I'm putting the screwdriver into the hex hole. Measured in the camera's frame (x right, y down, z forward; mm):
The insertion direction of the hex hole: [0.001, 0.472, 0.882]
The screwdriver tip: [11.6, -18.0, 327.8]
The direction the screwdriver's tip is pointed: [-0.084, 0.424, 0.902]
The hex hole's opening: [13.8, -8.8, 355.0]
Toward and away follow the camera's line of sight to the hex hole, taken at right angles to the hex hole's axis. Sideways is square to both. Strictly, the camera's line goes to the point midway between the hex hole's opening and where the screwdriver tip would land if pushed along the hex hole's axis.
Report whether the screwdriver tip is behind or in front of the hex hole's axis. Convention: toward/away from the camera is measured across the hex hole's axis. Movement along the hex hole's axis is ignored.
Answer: In front

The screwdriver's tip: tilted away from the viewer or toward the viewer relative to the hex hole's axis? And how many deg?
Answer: 3 degrees away

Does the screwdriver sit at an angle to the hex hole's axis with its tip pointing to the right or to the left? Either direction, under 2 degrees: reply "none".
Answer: Left

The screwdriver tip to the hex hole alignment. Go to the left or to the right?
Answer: Right
